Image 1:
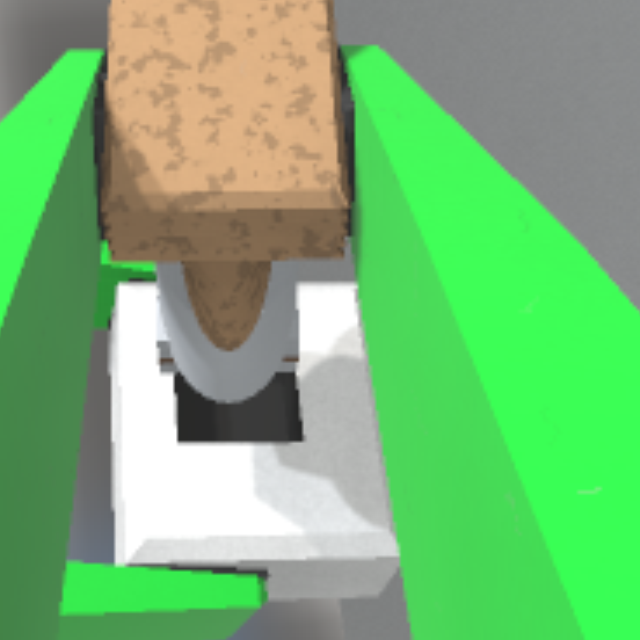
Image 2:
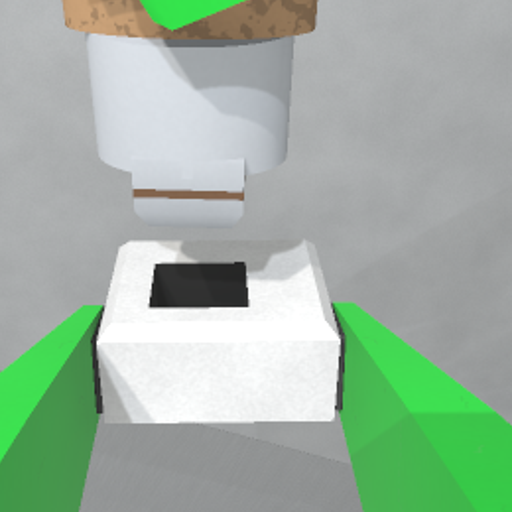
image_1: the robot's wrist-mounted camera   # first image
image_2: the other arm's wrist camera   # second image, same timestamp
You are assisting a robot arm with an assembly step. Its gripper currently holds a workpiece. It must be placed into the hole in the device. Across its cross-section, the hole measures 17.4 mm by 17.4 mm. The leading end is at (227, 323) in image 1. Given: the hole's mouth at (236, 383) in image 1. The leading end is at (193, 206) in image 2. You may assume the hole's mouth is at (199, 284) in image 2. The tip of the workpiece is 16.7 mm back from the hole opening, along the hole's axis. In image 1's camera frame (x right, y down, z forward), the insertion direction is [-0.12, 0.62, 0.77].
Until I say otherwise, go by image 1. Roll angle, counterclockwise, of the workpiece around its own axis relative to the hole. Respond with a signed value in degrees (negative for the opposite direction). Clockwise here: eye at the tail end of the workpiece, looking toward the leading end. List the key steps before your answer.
Across its leading end, its midline runs from (176, 324) to (279, 322)
Matched to the hole, that would run from (176, 326) to (278, 319)
So it's rolled about 3° clockwise
=> -3
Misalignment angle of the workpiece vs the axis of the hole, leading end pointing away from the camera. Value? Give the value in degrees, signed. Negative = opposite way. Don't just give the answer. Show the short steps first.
Leading end at (227, 323)
50 mm back along its center line: (223, 98)
If it were straight, that would be at (296, 92)
The difference has a component of 24.6 px towards the camera
At about 7.77 px/mm, that's 24.6 / 7.77 = 3.2 mm
Its tail end leans asin(3.2 / 50) = 4° that way, so its leading end points away from the camera
=> +4
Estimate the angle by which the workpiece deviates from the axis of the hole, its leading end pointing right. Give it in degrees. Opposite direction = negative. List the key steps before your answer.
Leading end at (227, 323)
50 mm back along its center line: (223, 98)
If it were straight, that would be at (296, 92)
The difference has a component of 67.3 px left
At about 9.89 px/mm, that's 67.3 / 9.89 = 6.8 mm
Its tail end leans asin(6.8 / 50) = 8° that way, so its leading end points right
=> +8
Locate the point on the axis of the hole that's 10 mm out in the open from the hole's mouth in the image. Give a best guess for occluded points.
(246, 350)
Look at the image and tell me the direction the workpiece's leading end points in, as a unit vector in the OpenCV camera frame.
[0.02, 0.61, 0.79]
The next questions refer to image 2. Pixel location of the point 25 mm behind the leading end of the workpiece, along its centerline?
(190, 59)
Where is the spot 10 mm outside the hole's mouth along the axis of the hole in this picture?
(198, 233)
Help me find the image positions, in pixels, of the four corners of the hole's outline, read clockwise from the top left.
(154, 263), (245, 262), (249, 307), (148, 308)
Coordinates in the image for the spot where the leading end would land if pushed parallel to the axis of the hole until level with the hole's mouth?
(195, 293)
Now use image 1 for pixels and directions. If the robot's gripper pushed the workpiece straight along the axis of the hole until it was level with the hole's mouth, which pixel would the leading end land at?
(211, 379)
